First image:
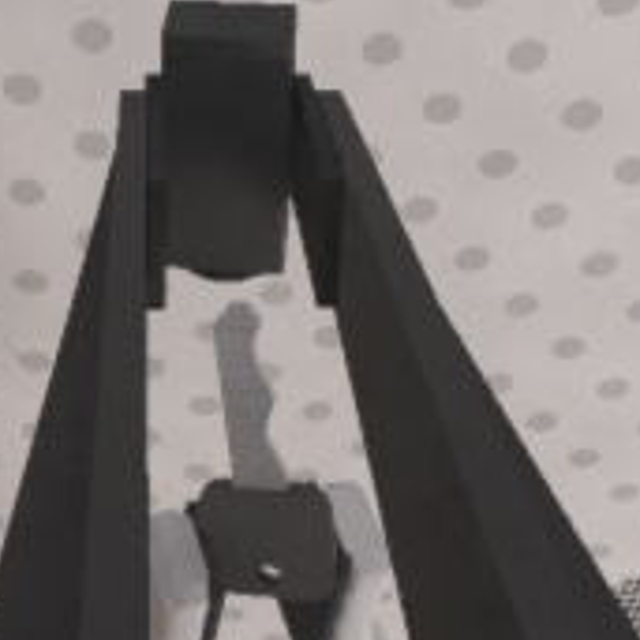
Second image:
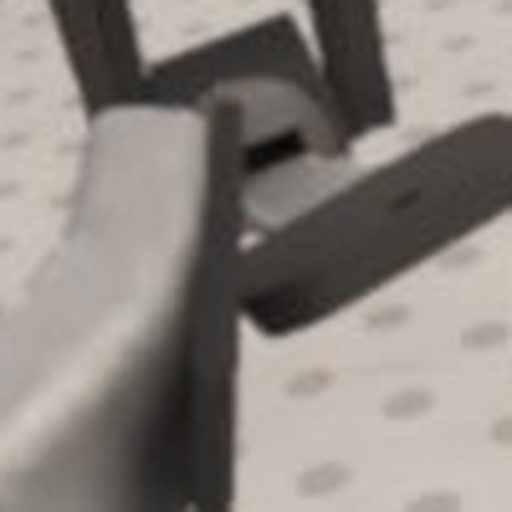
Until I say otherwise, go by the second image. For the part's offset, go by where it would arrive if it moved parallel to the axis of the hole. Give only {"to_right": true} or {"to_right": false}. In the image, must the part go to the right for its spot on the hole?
{"to_right": false}

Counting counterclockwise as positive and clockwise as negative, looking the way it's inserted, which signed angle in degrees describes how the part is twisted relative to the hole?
7°

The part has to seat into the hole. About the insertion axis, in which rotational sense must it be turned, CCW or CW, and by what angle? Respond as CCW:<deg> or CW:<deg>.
CW:7

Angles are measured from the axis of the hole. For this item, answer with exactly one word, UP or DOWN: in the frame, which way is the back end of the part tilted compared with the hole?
UP

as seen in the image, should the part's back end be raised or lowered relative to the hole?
it should be lowered.

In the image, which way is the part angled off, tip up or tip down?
Tip down

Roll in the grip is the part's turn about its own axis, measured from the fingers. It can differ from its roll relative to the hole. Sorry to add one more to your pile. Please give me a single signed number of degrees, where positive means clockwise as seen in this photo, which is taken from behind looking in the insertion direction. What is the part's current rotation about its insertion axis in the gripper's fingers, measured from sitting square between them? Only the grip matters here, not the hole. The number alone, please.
-31

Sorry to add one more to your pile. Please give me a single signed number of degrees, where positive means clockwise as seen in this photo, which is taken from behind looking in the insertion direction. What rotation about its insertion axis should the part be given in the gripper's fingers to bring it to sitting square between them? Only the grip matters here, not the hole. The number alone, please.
31

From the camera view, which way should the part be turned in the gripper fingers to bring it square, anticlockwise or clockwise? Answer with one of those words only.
clockwise

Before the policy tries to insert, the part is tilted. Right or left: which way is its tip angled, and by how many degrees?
Left, 4 degrees

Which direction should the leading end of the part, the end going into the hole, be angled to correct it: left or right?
right
